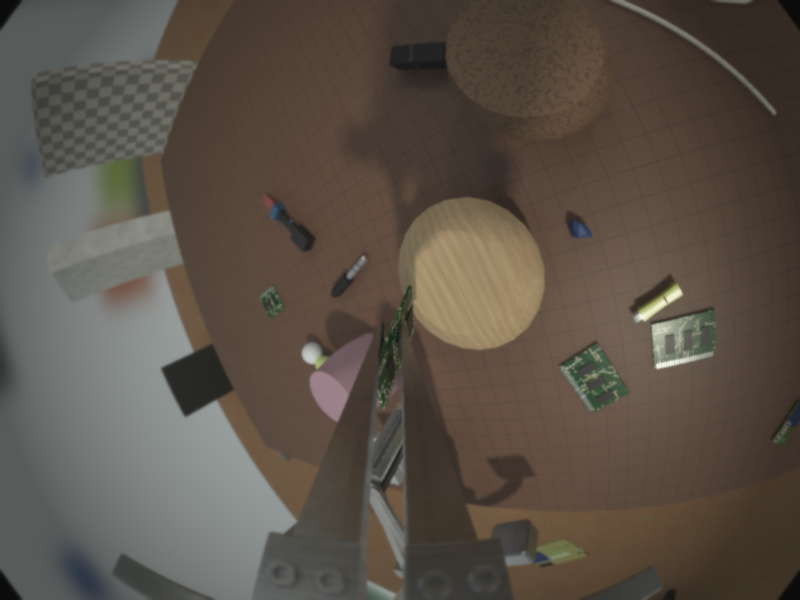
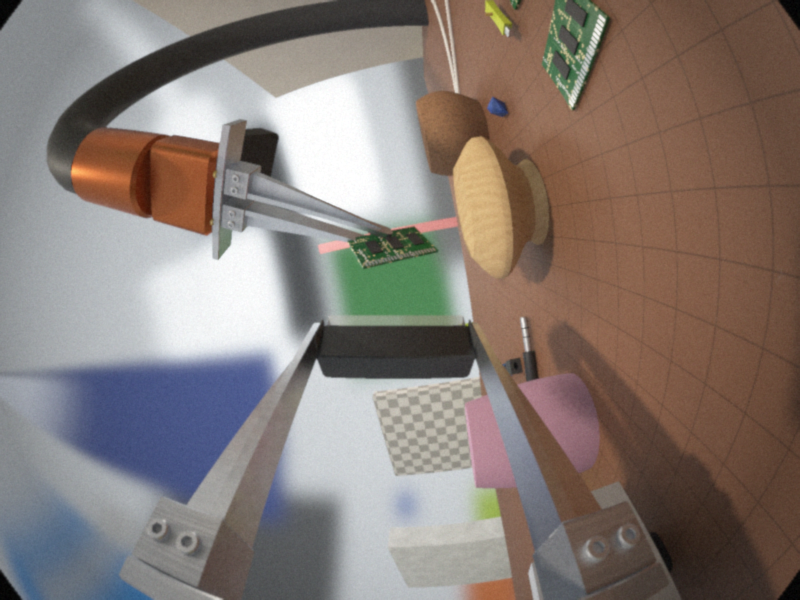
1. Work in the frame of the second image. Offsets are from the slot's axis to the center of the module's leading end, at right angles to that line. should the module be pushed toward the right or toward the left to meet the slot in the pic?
toward the left
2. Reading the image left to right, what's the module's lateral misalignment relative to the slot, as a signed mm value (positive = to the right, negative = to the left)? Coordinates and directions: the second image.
+3.4 mm
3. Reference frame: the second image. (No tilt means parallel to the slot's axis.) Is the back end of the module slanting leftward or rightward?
It slants leftward.
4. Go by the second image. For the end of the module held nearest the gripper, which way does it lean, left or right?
left
